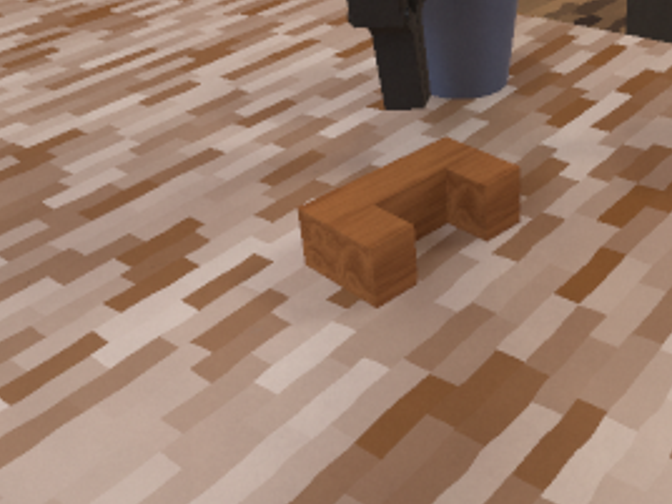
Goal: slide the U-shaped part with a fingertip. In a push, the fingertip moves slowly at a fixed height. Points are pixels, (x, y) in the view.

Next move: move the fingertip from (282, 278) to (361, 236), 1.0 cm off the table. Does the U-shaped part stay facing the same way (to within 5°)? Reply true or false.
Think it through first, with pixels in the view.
In the view, it goes mostly right.
The center of mass is at (408, 212).
The push's line passes through the center of mass.
Pushing right, through the center of mass, slides it with almost no turn.
Answer: true
